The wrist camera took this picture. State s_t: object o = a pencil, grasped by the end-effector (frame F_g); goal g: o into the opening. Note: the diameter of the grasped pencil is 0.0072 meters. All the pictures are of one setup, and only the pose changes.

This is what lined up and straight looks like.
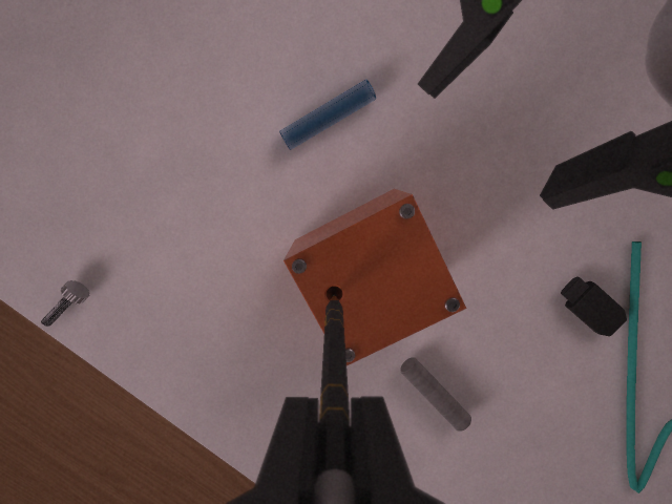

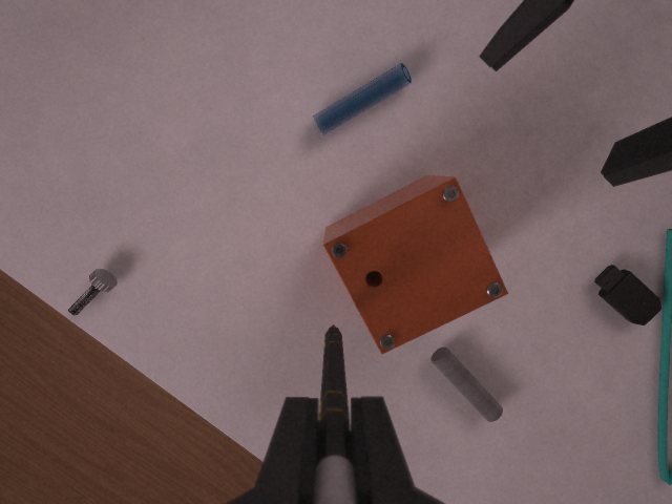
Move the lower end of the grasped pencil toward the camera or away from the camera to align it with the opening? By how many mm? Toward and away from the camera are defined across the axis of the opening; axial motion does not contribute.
Toward, 18.9 mm
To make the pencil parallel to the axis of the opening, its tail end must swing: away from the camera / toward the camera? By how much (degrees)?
Away, 8°
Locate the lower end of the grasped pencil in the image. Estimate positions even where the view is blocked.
(333, 325)
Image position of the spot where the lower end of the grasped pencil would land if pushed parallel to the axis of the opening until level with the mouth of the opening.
(333, 325)
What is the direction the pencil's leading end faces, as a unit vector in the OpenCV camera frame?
[-0.01, -0.05, 1.00]

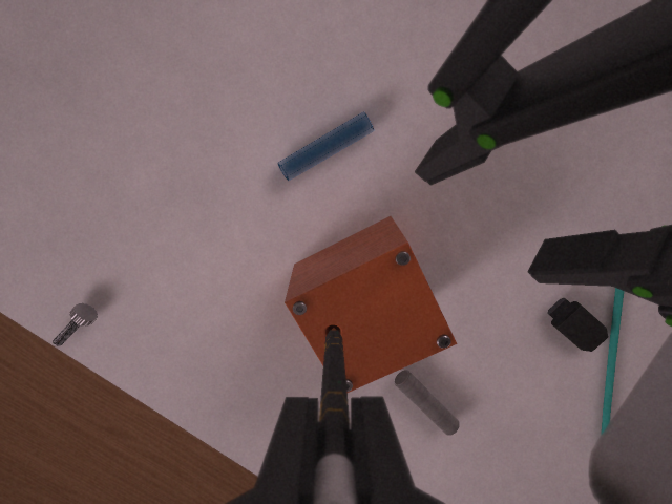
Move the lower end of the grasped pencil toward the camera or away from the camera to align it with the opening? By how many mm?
Away, 7.1 mm
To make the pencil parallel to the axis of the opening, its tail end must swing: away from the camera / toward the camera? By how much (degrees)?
Away, 15°
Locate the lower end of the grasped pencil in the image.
(333, 328)
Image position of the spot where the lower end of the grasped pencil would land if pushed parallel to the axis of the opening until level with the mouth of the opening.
(333, 319)
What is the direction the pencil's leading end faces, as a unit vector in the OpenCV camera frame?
[-0.01, -0.04, 1.00]

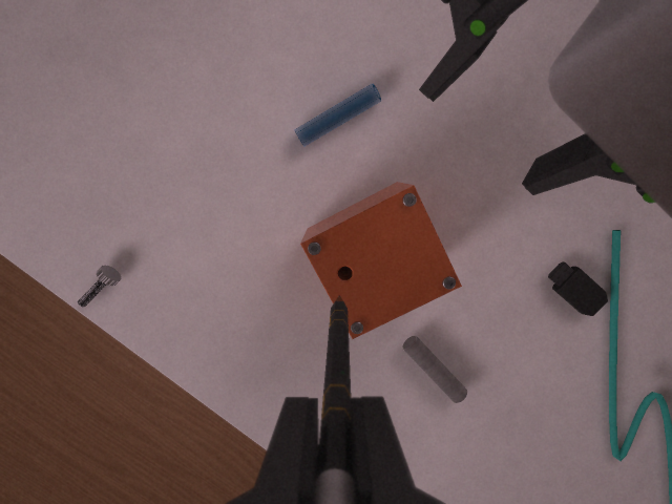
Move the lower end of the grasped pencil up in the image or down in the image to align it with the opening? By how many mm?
Up, 3.6 mm
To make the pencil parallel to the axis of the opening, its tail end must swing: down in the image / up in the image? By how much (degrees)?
0°
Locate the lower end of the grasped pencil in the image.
(339, 296)
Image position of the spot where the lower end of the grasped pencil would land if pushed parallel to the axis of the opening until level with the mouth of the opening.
(338, 280)
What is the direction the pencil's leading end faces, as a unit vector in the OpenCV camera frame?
[0.02, -0.19, 0.98]

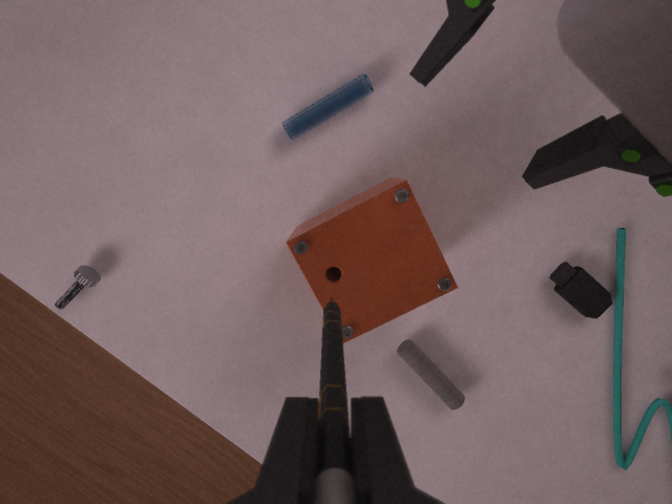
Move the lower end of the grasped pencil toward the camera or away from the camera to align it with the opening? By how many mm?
Toward, 7.2 mm
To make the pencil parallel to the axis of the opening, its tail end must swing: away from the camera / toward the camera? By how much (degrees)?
Away, 1°
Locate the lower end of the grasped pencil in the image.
(331, 297)
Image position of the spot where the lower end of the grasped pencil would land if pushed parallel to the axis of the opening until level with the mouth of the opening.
(331, 288)
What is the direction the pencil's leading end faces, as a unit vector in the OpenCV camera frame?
[-0.01, -0.18, 0.98]

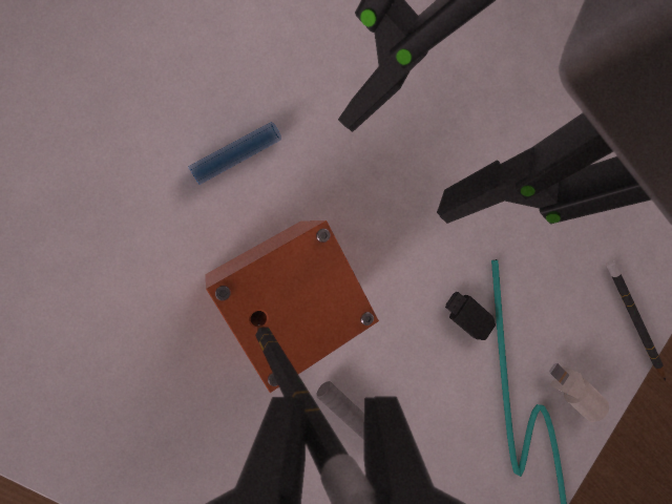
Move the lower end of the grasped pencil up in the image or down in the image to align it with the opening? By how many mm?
Up, 0.7 mm
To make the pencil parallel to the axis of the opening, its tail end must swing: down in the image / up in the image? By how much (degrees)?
0°
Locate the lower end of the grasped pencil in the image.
(258, 324)
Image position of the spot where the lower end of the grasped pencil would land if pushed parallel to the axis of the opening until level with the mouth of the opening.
(256, 320)
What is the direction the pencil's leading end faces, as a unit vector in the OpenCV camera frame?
[-0.31, -0.06, 0.95]

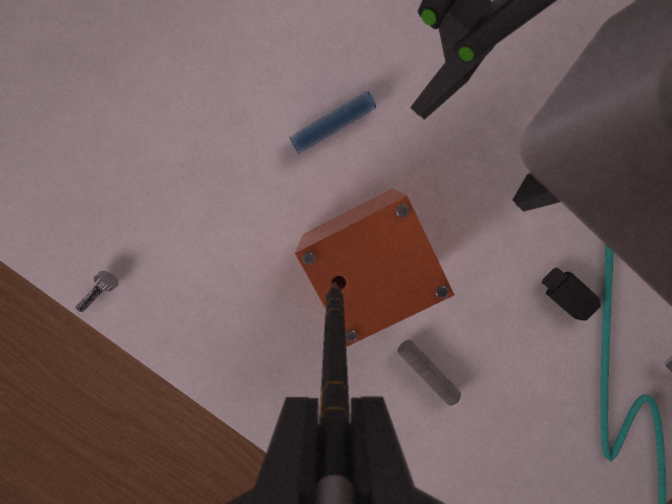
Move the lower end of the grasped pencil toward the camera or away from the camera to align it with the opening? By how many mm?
Away, 9.5 mm
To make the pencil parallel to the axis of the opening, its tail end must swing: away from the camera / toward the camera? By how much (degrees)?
Toward, 2°
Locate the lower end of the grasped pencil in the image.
(334, 281)
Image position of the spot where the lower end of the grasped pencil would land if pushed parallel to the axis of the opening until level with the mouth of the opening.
(334, 266)
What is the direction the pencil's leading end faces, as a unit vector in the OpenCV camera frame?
[0.00, -0.26, 0.97]

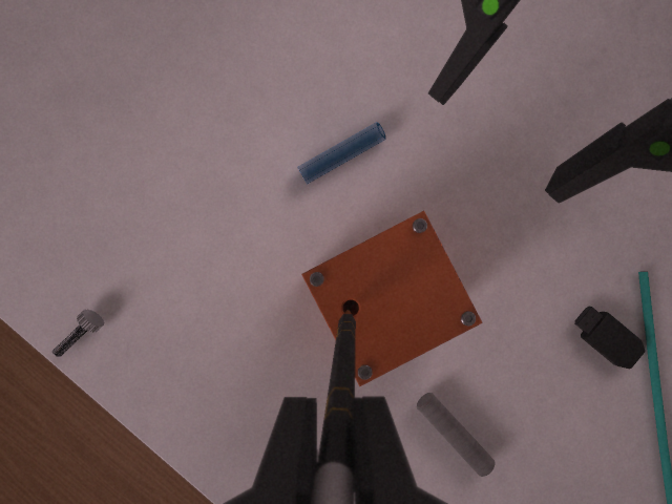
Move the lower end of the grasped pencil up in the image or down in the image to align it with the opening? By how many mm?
Up, 0.6 mm
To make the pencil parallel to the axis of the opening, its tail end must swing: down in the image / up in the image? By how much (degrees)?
Up, 8°
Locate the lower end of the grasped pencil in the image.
(348, 310)
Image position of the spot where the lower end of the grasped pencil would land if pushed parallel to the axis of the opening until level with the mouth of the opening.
(348, 309)
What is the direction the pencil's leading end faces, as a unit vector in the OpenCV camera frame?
[0.05, -0.13, 0.99]
